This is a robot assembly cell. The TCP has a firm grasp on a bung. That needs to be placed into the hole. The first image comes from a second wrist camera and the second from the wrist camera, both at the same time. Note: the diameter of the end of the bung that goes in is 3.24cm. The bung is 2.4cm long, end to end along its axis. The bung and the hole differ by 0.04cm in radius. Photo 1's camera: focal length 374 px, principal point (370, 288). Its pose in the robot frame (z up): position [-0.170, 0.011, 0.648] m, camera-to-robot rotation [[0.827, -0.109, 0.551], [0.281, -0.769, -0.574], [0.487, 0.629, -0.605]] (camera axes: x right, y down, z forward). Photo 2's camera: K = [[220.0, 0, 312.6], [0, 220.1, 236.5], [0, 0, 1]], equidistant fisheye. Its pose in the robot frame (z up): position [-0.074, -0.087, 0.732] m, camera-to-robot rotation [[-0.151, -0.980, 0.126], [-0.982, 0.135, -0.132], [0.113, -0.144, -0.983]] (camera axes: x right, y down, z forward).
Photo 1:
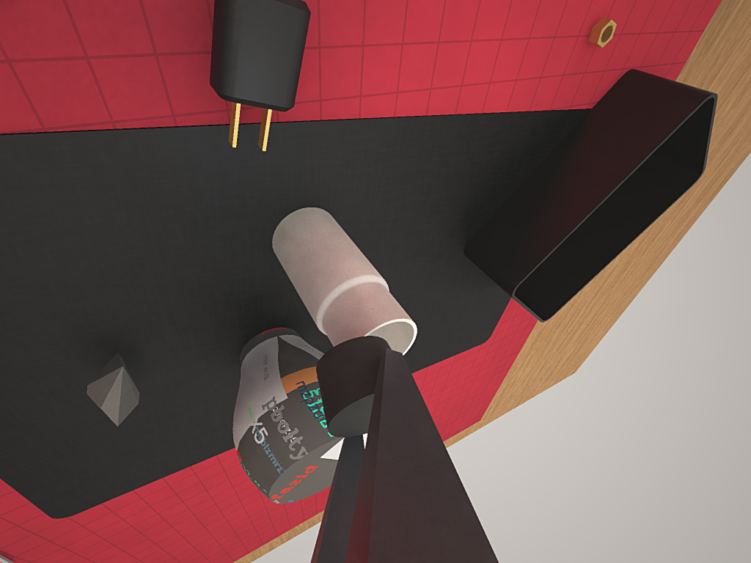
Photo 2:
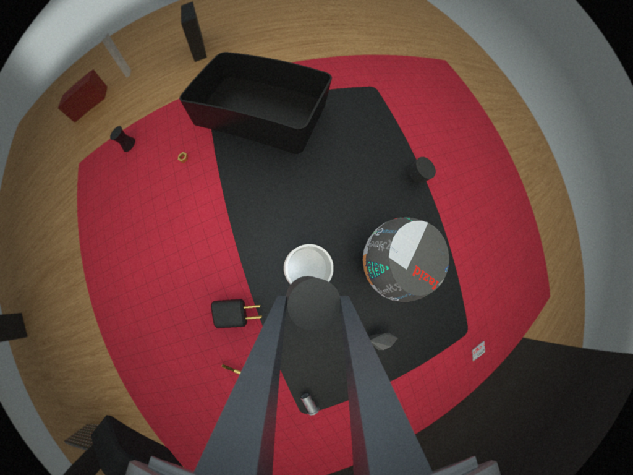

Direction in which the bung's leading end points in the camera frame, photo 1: [-0.34, -0.72, 0.61]
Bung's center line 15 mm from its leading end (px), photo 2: (311, 301)
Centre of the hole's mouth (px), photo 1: (382, 348)
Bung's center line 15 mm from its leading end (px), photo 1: (366, 392)
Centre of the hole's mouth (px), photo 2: (309, 268)
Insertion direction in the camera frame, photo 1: [-0.49, -0.63, 0.61]
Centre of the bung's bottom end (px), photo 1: (353, 359)
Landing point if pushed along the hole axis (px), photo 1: (347, 349)

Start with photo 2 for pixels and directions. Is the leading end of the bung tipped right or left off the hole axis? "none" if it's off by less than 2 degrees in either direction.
Left
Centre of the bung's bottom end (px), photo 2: (307, 296)
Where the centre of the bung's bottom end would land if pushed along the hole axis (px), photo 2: (306, 295)
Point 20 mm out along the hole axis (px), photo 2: (312, 268)
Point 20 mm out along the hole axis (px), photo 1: (407, 384)

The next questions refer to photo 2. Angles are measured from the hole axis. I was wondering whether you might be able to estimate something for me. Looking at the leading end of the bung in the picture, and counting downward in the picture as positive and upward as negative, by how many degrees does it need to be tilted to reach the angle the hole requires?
+7°

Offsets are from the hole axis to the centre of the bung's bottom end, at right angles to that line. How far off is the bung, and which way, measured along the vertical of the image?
21 mm toward the bottom

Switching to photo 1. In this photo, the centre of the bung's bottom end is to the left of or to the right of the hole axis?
Left

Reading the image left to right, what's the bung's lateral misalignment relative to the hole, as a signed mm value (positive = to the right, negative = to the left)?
-13 mm
